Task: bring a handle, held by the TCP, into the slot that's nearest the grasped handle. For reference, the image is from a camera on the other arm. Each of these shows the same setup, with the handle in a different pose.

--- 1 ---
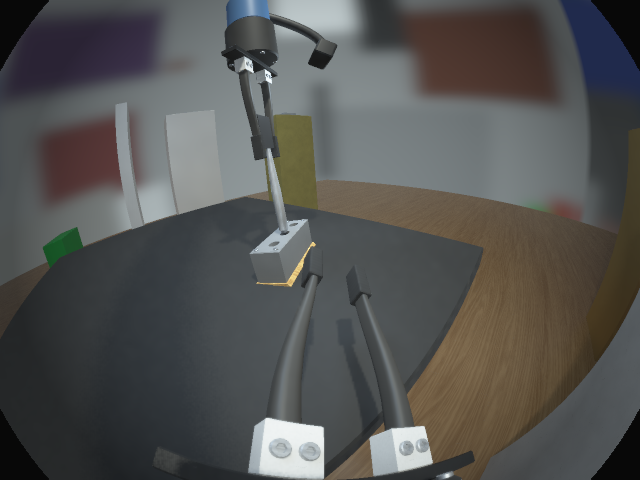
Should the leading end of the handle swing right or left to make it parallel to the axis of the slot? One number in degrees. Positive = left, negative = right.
0
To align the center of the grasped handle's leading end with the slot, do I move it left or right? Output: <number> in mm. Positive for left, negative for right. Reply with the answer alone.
0.0
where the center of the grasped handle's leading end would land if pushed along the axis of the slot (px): [284, 233]
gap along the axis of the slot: 1.6 mm

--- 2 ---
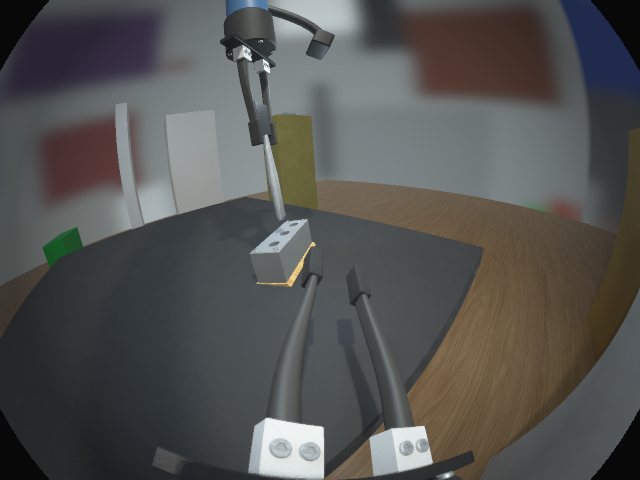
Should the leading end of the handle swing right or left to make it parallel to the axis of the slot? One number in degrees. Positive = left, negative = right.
0
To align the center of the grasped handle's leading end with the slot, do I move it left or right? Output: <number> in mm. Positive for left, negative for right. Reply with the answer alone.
-0.2
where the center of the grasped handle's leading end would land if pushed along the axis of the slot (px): [284, 233]
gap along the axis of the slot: 17.9 mm

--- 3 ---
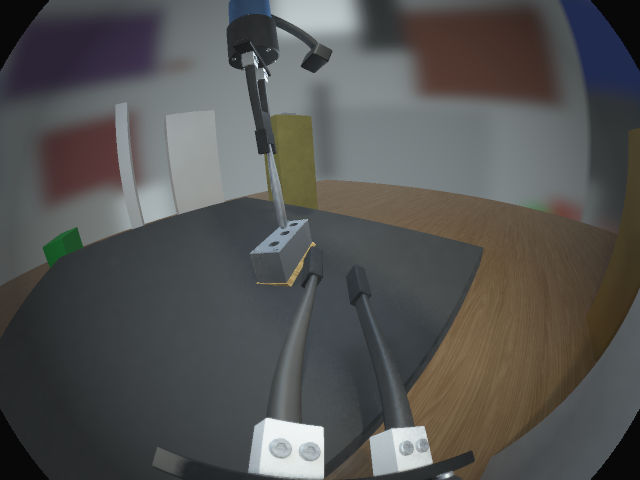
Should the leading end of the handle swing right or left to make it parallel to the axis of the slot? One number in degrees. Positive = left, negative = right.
0
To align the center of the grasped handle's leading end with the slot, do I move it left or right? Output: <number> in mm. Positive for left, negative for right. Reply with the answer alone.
0.3
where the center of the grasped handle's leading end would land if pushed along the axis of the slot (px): [285, 233]
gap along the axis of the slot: 6.8 mm

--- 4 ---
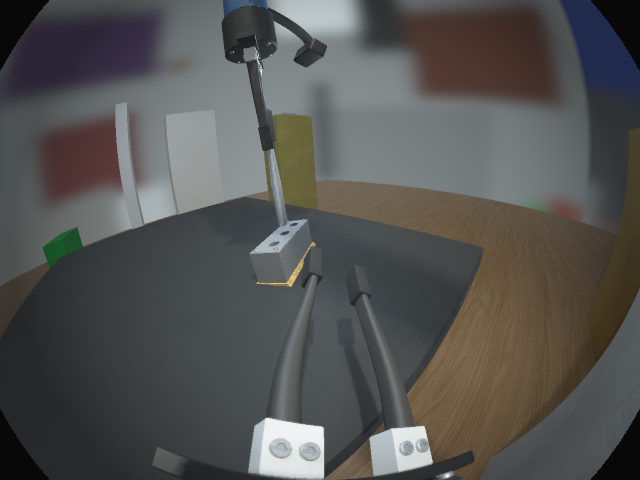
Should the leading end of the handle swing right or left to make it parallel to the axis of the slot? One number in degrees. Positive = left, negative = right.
-2
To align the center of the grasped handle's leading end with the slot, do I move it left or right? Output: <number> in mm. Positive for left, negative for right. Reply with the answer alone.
0.4
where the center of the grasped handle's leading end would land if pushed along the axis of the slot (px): [285, 234]
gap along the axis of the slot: 11.3 mm

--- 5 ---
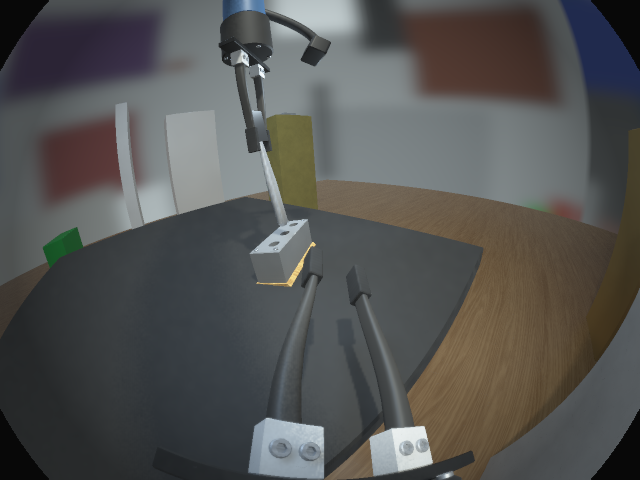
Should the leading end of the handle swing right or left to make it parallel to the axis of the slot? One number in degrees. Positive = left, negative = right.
5
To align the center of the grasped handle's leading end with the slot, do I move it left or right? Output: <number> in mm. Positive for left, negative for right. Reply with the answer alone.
1.0
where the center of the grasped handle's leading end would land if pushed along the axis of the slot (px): [285, 234]
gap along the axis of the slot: 11.3 mm

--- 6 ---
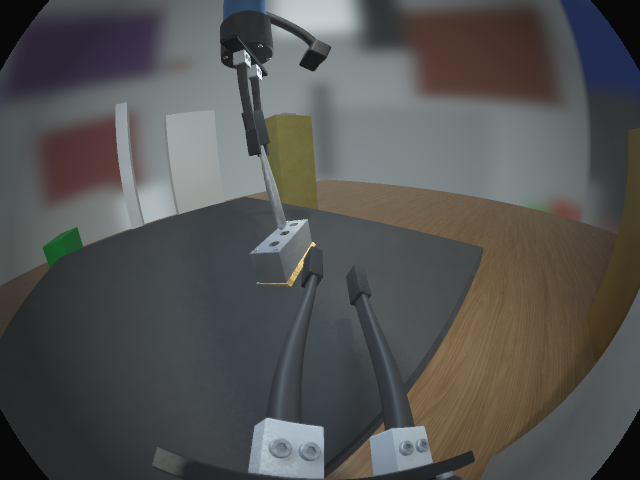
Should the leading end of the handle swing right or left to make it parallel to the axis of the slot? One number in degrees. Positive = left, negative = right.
4
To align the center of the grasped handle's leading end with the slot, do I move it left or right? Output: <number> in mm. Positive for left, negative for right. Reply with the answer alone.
-1.4
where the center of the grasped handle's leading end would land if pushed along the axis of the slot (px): [283, 233]
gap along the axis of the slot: 6.6 mm

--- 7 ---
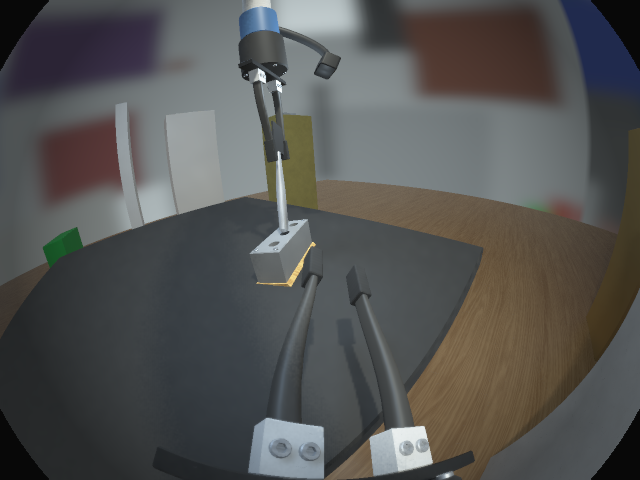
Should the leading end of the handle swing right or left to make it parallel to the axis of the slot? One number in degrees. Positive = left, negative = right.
-7
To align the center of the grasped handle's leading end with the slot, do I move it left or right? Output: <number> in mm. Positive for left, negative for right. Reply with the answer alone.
-0.3
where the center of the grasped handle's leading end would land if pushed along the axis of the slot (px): [284, 233]
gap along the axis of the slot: 1.4 mm

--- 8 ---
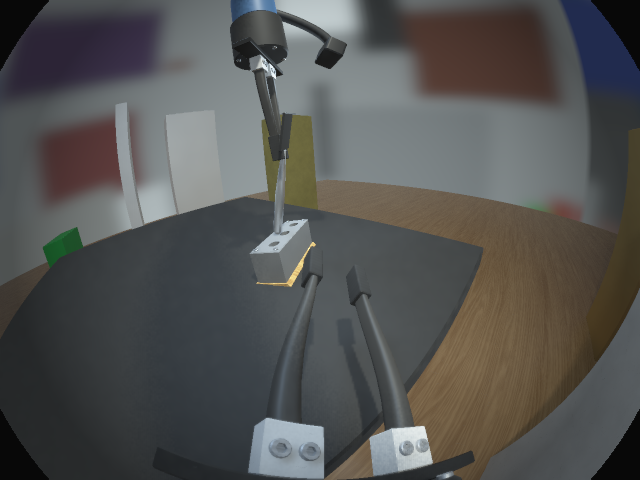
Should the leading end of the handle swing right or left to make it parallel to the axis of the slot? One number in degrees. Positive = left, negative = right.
-14
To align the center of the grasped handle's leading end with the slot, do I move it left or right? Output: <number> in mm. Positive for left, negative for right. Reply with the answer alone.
-8.5
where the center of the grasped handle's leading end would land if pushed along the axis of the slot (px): [277, 233]
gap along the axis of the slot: 1.3 mm
